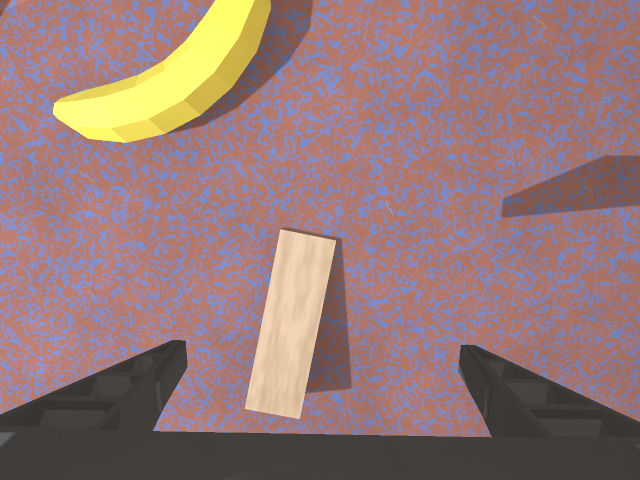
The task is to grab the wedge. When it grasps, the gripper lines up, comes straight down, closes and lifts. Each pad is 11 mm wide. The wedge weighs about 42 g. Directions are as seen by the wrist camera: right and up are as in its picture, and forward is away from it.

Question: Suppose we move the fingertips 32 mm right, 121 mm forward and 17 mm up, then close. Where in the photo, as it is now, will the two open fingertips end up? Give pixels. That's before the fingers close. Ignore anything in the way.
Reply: [292, 279] and [448, 281]

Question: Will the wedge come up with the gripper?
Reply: No

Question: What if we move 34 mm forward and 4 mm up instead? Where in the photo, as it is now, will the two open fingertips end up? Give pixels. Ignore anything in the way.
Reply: [209, 326] and [435, 329]

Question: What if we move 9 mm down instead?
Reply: [187, 376] and [459, 381]

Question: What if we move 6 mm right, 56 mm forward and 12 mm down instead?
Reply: [233, 348] and [435, 351]
